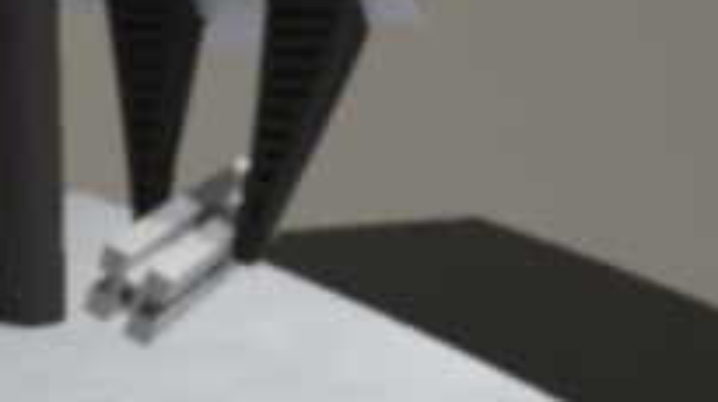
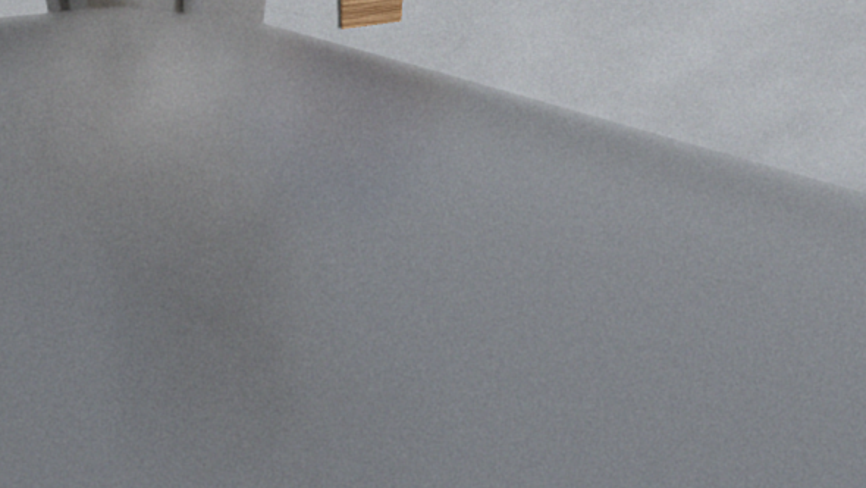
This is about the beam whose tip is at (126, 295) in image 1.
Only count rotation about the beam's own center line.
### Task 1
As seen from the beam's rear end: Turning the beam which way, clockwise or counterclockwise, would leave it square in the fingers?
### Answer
Clockwise
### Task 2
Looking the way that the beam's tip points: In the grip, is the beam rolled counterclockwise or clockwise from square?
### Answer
Counterclockwise
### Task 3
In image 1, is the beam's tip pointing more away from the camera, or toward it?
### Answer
Toward
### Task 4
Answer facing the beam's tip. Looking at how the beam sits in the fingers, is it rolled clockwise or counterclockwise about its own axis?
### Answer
Clockwise
